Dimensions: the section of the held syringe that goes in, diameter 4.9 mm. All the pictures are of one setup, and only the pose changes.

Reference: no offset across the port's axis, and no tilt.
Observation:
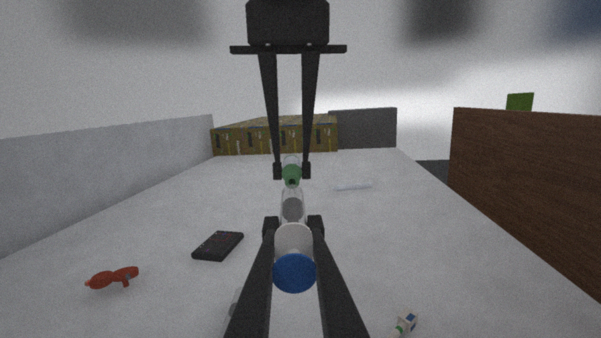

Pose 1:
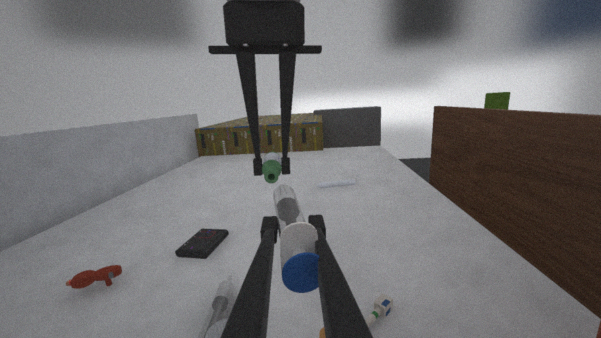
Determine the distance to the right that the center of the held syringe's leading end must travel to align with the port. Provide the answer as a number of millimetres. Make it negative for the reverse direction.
-9
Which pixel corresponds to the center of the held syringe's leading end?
x=281, y=186
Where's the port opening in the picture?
x=271, y=176
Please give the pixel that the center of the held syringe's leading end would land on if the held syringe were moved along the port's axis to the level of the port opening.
x=281, y=177
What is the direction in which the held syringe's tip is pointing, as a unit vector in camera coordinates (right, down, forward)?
[-0.16, -0.30, 0.94]
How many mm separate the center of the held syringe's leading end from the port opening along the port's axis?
Hard to tell from this far: roughly 12 to 37 mm. A closer look would settle it.

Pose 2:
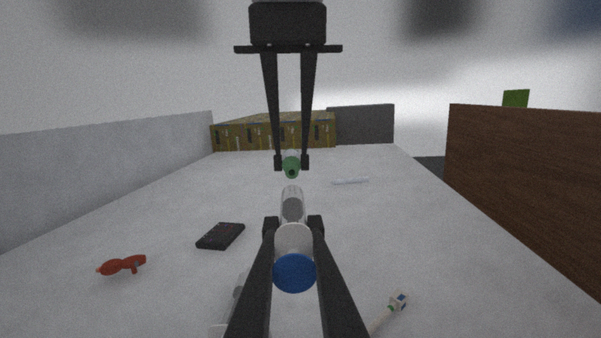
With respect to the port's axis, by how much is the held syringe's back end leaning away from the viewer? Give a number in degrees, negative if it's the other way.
-1
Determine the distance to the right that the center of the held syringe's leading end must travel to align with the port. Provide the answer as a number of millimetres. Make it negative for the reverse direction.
0
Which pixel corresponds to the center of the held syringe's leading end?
x=292, y=186
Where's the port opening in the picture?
x=291, y=172
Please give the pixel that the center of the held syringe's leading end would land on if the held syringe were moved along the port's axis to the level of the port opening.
x=291, y=174
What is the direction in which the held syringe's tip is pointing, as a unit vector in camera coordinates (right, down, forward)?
[-0.04, -0.30, 0.95]
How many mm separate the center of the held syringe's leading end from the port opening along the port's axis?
Hard to tell from this far: roughly 19 to 45 mm. A closer look would settle it.

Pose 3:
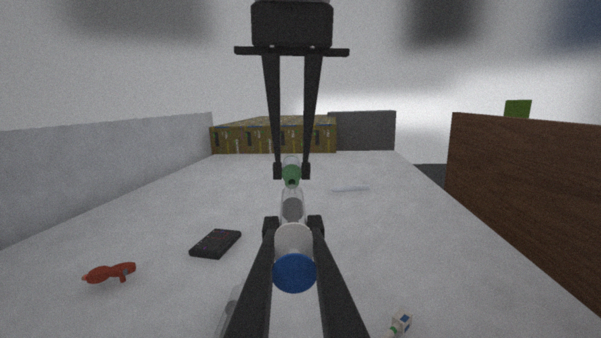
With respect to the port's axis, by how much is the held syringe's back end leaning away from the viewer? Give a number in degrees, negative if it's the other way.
0
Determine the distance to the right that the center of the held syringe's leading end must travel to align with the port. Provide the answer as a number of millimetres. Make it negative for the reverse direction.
0
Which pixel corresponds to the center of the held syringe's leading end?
x=292, y=186
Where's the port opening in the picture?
x=291, y=182
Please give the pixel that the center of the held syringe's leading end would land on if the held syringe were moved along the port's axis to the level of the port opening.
x=292, y=180
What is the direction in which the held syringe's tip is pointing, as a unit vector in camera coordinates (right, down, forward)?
[-0.04, -0.30, 0.95]
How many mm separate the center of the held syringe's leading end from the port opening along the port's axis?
Hard to tell from this far: roughly 3 to 27 mm. A closer look would settle it.
